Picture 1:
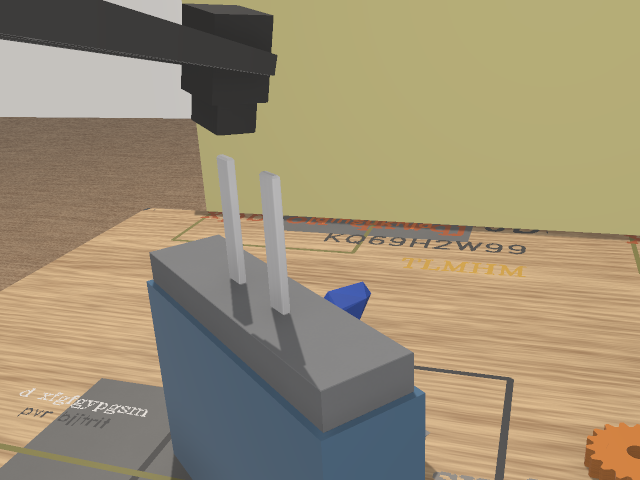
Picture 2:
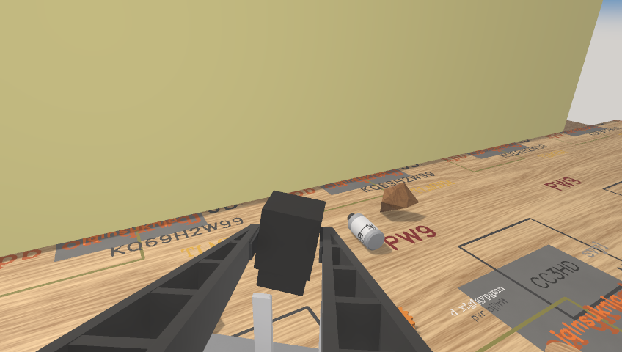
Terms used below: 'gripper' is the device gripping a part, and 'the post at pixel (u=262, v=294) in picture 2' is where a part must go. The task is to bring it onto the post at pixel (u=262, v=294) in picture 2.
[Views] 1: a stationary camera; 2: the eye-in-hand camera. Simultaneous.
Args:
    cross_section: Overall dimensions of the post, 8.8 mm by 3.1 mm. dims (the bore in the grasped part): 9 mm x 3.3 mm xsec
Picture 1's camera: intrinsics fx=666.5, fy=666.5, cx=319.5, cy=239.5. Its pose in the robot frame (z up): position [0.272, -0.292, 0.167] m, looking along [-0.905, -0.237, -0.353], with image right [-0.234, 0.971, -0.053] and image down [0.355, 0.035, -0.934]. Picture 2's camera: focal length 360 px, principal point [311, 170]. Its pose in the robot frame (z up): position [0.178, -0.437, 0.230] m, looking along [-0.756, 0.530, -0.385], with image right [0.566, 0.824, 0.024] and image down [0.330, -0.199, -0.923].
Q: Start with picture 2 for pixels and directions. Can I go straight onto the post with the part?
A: Not yet. Tilt the part's top 9° left and 3° toward the camera, pivoting on its leading end. Shift the part 9 mm left and 7 mm away from the camera. Then slide it straight on.
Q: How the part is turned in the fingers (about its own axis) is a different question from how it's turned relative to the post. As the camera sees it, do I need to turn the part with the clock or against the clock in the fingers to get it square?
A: against
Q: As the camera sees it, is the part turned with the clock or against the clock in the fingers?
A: with
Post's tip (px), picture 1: [225, 156]
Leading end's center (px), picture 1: [222, 126]
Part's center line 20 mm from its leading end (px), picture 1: [225, 63]
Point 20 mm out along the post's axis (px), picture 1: [218, 98]
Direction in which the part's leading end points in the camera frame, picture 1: [-0.10, 0.91, 0.41]
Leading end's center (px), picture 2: [282, 281]
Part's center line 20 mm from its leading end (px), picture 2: [289, 240]
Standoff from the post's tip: 13 mm
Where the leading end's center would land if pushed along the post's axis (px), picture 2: [282, 304]
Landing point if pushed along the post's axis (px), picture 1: [226, 164]
